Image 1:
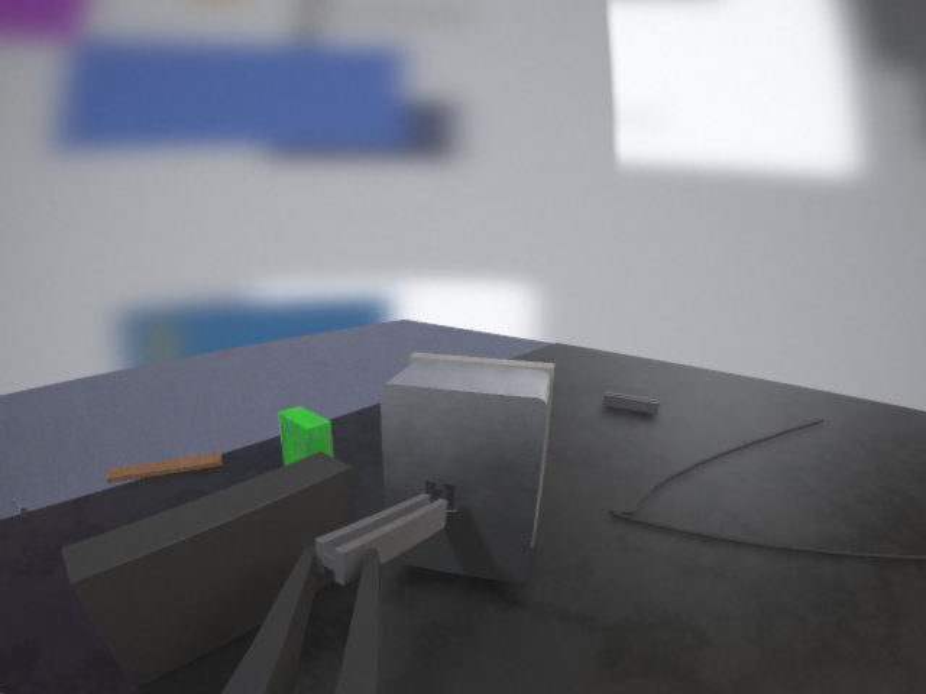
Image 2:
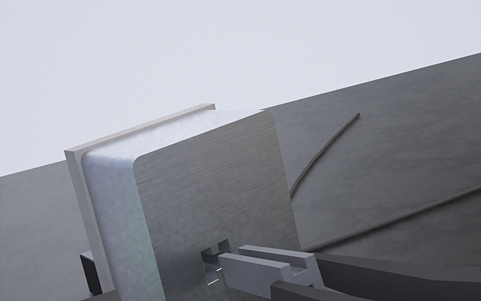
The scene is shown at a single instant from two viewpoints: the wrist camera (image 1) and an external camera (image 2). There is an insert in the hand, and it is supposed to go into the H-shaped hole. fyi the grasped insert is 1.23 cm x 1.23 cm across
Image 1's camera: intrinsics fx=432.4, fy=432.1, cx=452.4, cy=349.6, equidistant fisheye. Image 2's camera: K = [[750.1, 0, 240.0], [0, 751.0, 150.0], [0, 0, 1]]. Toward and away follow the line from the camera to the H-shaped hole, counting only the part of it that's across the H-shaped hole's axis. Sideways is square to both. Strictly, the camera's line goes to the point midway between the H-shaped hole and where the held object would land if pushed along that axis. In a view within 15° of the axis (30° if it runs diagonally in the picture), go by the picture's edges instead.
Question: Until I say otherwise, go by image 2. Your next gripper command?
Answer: Tilt the insert's rear end 20.4° to the far side, pivoting on its tip. Then push it straight in.
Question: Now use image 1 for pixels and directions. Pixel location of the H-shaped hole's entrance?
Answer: (439, 496)
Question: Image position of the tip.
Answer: (434, 509)
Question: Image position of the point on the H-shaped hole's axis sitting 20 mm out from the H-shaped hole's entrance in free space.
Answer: (426, 521)
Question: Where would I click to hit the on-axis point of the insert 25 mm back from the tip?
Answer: (399, 527)
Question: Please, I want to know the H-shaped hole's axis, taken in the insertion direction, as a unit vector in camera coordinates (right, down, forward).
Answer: [0.24, -0.21, 0.95]
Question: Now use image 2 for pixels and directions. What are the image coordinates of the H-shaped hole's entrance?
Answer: (218, 261)
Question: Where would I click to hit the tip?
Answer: (236, 265)
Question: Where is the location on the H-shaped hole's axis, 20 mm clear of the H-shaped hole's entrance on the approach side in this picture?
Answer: (249, 269)
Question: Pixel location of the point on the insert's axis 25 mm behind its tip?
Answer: (259, 270)
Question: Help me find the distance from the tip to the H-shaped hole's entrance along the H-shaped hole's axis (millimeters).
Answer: 11.1
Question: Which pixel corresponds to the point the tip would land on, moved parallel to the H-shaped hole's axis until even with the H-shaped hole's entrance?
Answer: (219, 260)
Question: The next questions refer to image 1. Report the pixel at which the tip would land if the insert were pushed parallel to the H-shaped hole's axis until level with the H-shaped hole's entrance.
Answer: (441, 496)
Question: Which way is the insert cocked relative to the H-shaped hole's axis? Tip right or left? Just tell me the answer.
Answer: Right
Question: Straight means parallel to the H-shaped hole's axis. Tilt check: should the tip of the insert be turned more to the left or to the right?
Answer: left
